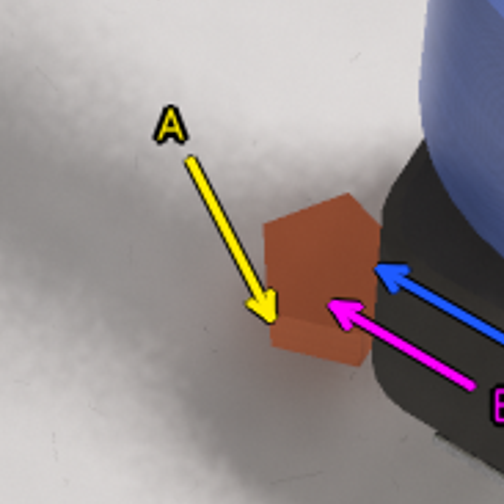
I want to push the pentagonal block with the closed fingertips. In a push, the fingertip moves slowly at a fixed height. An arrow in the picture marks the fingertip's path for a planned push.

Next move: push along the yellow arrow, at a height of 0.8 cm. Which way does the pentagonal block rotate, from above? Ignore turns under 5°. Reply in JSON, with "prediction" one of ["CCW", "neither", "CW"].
{"prediction": "CCW"}

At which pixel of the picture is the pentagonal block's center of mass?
[330, 281]

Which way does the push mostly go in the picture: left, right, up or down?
down

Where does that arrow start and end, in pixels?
From [190, 160] to [270, 317]
